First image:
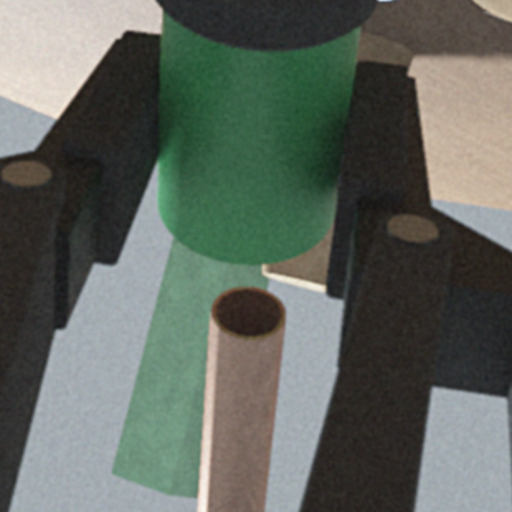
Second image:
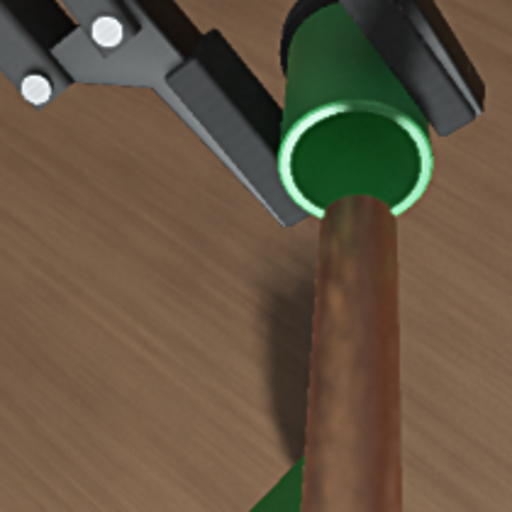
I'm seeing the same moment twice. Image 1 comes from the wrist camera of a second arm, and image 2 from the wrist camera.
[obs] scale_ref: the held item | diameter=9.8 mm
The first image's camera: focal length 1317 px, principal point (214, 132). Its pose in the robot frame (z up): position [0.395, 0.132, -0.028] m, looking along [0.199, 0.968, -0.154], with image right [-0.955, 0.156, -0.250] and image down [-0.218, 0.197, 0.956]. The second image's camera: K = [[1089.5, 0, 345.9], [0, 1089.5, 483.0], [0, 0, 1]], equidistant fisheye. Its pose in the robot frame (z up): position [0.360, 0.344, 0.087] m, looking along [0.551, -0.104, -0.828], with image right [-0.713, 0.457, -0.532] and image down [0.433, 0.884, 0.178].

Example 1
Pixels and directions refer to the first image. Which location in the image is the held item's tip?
(248, 312)

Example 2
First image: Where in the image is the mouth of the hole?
(245, 204)

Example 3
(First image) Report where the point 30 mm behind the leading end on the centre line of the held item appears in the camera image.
(235, 463)

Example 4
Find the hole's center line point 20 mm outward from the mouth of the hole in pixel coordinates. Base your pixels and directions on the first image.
(236, 317)

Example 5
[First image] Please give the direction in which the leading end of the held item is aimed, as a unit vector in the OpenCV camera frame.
[0.05, -0.80, -0.60]

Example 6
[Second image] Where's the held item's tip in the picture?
(358, 226)

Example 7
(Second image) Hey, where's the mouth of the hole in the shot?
(355, 166)

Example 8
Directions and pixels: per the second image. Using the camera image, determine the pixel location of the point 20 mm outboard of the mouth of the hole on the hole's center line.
(356, 255)

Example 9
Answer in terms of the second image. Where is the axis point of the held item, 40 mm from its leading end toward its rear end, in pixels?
(353, 461)

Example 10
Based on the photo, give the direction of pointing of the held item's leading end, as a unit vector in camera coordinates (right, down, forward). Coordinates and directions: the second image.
[0.02, -0.76, 0.65]

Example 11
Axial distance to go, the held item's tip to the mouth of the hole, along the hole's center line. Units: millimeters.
16.9 mm

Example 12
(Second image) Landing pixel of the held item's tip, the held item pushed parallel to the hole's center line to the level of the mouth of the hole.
(358, 152)

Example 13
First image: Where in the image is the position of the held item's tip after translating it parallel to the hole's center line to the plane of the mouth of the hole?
(257, 216)

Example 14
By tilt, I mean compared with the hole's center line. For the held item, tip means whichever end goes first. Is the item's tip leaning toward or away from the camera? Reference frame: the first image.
It's leaning away from the camera.

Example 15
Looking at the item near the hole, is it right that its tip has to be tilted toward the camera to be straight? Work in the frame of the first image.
Yes

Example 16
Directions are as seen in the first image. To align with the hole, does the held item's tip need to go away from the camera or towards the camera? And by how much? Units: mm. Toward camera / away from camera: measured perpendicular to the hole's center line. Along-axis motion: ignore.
Away, 1.8 mm

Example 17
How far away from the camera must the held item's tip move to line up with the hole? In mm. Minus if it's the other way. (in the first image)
+1.8
